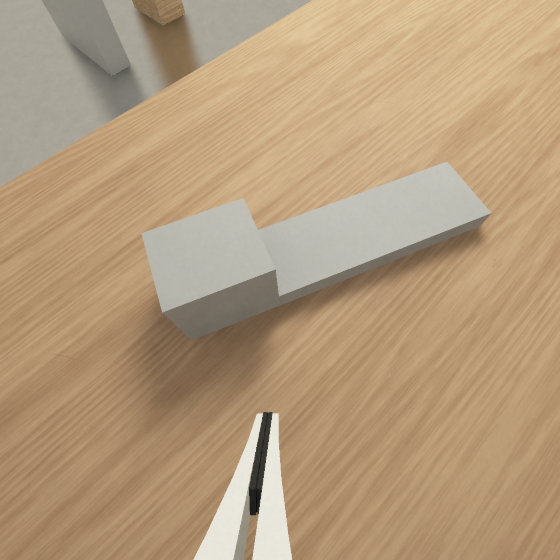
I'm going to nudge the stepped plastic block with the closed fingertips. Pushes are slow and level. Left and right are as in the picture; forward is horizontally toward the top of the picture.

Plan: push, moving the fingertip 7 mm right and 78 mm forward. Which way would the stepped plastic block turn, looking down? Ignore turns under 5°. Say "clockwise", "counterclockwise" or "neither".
neither
